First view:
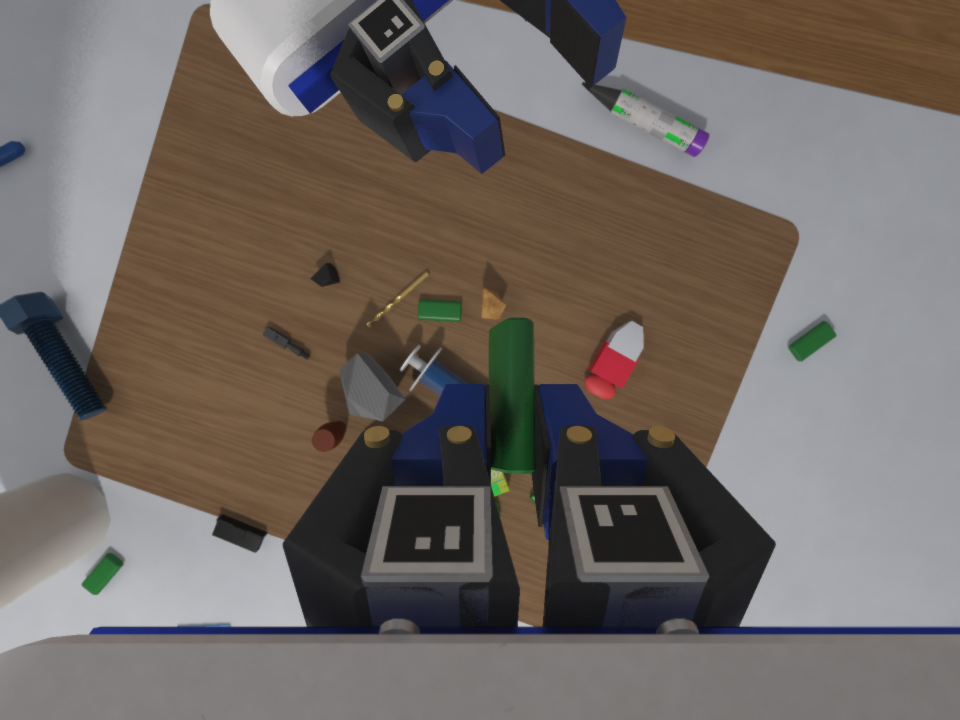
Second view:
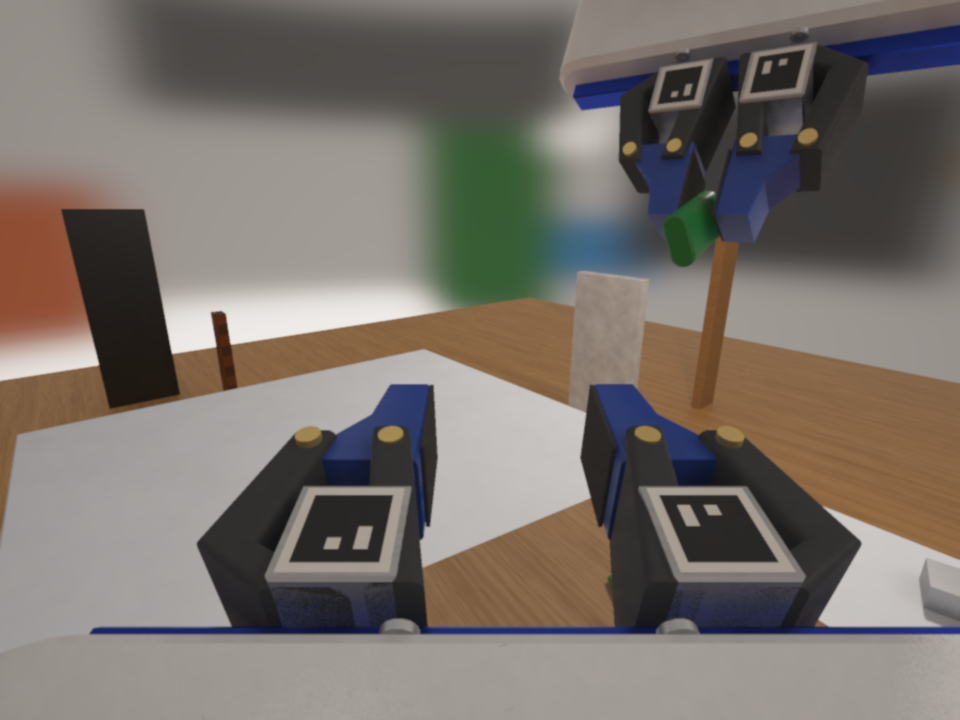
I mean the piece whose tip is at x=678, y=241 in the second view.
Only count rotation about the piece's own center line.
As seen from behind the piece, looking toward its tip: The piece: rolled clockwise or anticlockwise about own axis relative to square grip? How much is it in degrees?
Clockwise, 18°
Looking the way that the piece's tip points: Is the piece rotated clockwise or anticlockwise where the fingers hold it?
Clockwise
